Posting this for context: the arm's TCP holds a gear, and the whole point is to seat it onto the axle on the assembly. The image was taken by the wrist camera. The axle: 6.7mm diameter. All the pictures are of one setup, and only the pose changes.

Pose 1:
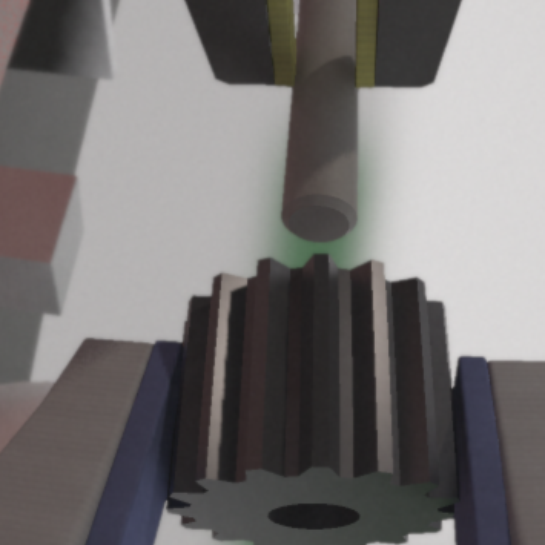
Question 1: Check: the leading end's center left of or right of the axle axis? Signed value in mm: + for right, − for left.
0.2

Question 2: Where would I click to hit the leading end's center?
(315, 328)

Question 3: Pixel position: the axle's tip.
(318, 224)

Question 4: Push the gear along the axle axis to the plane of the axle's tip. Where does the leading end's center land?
(319, 247)

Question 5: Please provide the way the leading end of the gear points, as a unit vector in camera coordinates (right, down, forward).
[0.03, -0.78, 0.62]

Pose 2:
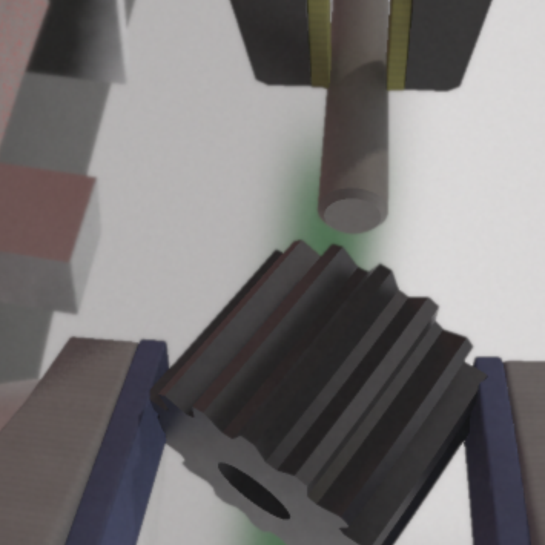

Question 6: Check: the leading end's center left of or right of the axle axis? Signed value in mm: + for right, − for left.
2.2

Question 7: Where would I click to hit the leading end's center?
(373, 338)

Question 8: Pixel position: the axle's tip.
(352, 216)

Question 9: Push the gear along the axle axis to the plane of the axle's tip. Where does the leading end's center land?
(376, 217)

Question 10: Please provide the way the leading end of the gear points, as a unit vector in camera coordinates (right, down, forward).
[0.59, -0.64, 0.48]

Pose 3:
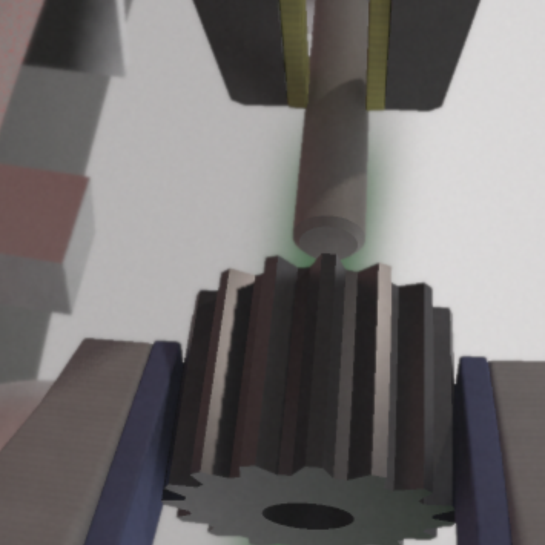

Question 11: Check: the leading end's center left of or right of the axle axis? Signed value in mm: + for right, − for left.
0.0

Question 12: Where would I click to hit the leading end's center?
(322, 328)

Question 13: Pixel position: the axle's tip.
(328, 244)

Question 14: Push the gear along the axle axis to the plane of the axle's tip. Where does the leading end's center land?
(328, 244)

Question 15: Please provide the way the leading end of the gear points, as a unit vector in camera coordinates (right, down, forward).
[0.09, -0.78, 0.61]

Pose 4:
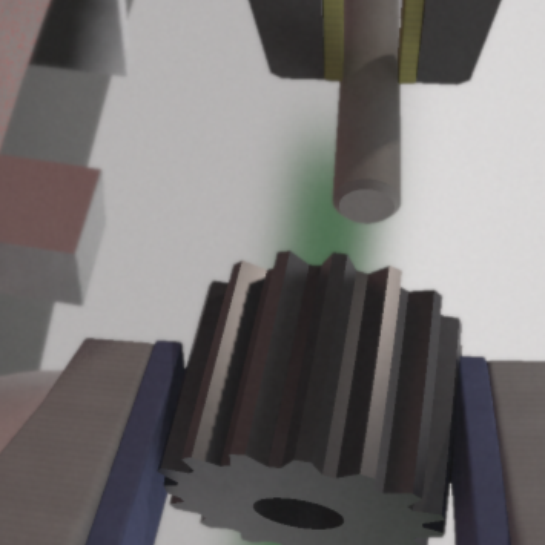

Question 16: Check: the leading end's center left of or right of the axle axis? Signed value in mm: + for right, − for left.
-2.6

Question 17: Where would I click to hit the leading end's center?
(332, 329)

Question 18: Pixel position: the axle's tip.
(366, 207)

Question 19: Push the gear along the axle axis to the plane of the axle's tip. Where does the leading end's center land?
(340, 198)

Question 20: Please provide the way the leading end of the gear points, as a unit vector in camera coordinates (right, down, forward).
[0.18, -0.76, 0.62]

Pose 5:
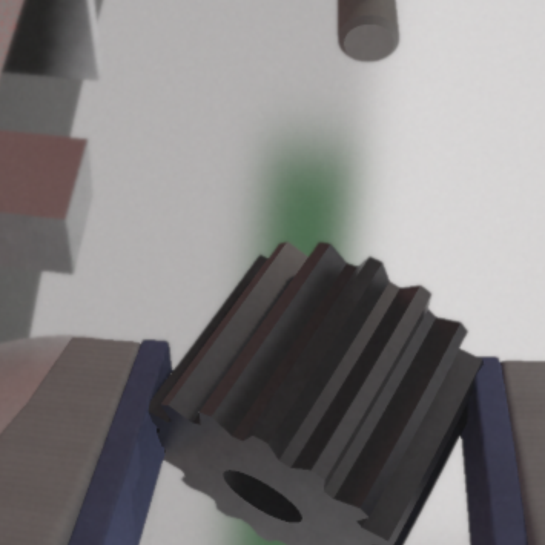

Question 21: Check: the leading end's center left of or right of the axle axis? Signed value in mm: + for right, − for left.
-1.5

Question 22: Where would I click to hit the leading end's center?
(362, 335)

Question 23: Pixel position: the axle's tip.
(369, 43)

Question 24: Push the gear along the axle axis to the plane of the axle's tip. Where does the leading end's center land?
(356, 68)

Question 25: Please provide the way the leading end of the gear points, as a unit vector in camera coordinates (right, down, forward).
[0.50, -0.66, 0.55]

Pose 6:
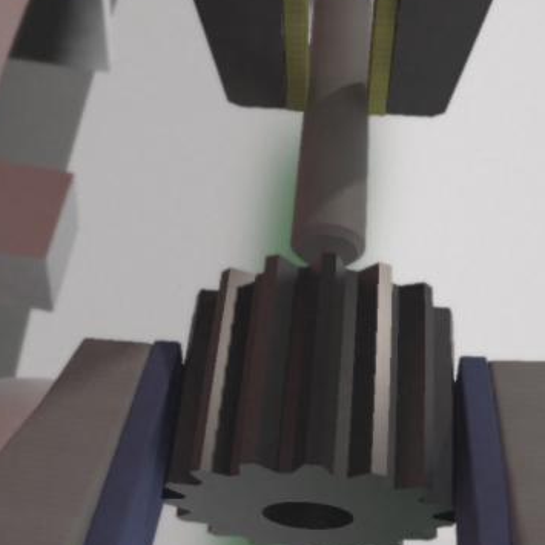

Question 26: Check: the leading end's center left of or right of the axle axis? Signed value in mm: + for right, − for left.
0.1

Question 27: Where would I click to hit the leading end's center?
(322, 328)

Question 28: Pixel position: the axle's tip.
(327, 252)

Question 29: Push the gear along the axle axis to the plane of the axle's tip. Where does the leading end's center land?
(327, 262)

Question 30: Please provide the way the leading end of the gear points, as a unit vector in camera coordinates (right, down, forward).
[0.09, -0.78, 0.62]

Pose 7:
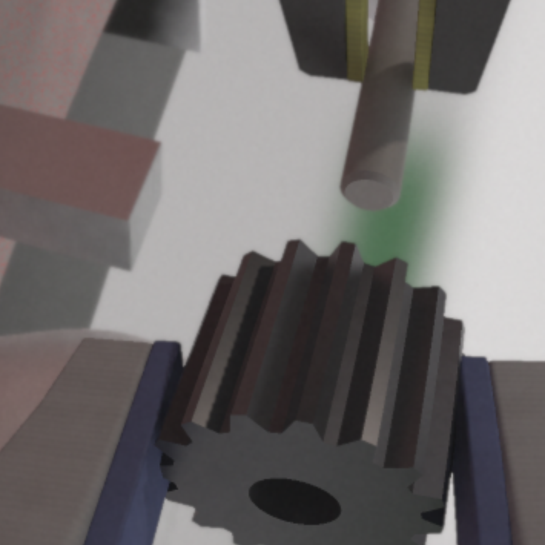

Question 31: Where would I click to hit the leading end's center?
(336, 333)

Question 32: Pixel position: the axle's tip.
(368, 195)

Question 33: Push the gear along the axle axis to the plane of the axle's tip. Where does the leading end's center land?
(372, 144)

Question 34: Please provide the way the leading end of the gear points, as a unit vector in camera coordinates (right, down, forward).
[0.23, -0.65, 0.73]

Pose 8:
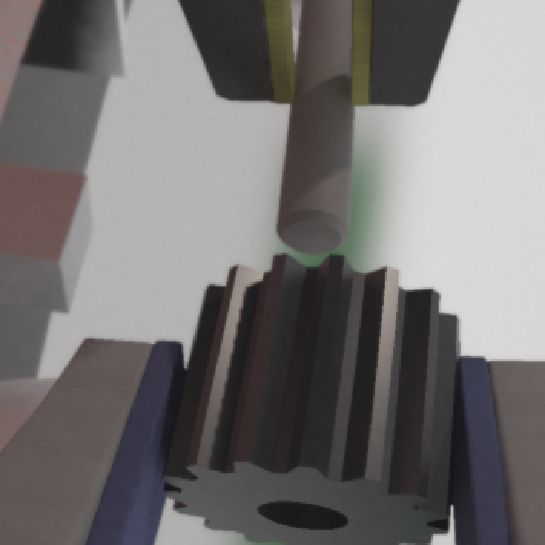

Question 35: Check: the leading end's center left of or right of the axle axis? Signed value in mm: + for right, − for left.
2.1

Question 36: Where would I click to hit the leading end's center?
(329, 328)

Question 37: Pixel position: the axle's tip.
(312, 238)

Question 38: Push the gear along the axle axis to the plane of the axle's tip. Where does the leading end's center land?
(335, 238)

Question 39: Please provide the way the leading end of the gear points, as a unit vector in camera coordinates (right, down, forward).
[0.15, -0.78, 0.61]
